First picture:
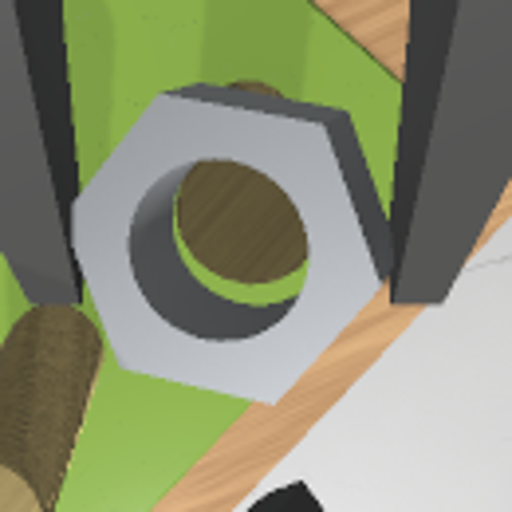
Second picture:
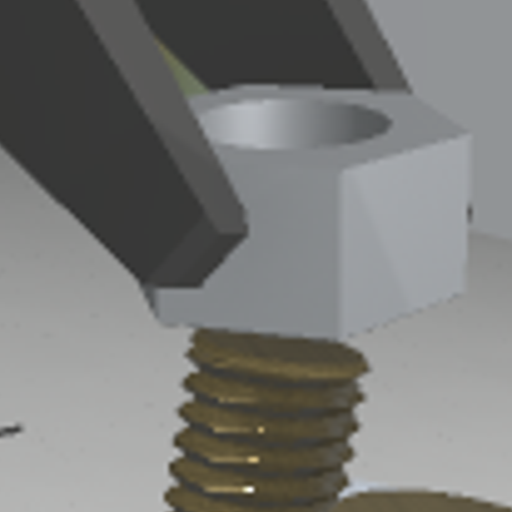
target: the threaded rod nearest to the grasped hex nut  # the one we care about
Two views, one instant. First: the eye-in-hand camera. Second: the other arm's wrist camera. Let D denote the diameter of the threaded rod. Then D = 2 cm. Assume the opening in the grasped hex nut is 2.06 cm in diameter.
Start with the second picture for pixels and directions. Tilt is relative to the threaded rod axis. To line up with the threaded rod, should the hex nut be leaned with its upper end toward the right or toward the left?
Its upper end should be leaned toward the right.

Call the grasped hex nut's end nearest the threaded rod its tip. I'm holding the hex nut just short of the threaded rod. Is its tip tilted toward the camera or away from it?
Away from the camera.

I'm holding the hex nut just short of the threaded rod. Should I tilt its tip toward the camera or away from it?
Toward the camera.
